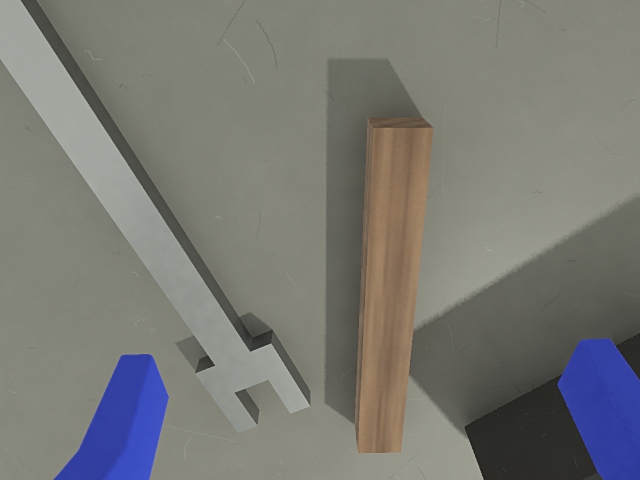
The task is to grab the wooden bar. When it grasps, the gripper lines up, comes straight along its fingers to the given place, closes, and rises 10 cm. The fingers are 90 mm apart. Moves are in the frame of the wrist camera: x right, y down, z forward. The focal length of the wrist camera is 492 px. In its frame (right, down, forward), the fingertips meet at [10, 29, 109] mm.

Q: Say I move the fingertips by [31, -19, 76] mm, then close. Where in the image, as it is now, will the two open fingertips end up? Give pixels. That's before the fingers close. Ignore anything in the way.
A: [310, 270] and [549, 262]

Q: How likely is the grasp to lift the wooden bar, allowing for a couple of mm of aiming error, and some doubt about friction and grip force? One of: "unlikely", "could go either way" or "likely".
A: likely

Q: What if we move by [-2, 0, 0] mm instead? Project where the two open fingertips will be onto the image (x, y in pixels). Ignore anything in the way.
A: [152, 377] and [559, 364]

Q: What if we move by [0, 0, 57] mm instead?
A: [215, 330] and [483, 321]
